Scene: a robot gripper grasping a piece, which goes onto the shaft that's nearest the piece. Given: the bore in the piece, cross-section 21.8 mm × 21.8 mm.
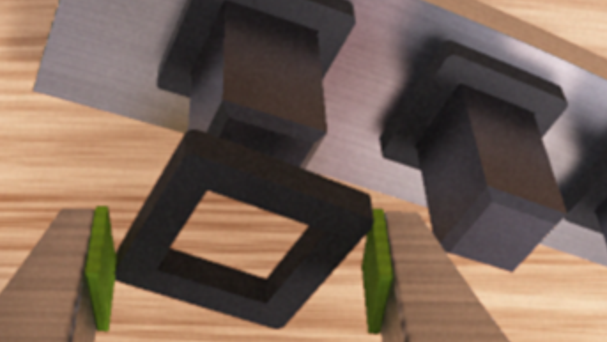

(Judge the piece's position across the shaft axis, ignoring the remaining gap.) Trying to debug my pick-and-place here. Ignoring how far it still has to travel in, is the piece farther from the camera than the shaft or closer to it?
Closer
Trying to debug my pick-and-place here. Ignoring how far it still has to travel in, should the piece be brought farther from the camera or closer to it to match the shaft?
Farther
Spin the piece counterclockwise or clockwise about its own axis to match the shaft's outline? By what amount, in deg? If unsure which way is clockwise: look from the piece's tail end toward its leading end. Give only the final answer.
4.5° counterclockwise
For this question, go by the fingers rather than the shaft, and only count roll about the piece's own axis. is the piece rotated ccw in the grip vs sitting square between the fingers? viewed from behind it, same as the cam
no
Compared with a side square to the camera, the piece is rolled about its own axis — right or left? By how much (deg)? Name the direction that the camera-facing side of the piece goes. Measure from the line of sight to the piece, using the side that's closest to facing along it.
25.7° right
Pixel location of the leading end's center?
(239, 224)
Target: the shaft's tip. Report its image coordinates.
(254, 162)
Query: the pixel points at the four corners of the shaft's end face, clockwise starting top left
(228, 117), (314, 143), (278, 202), (196, 179)
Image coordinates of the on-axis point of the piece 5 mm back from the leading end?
(239, 246)
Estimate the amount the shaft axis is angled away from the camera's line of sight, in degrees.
43.2
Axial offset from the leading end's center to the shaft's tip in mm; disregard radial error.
18 mm
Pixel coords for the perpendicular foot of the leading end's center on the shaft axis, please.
(255, 230)
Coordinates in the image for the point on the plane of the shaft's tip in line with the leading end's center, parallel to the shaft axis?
(239, 156)
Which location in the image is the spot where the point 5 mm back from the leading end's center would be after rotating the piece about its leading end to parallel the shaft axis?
(239, 246)
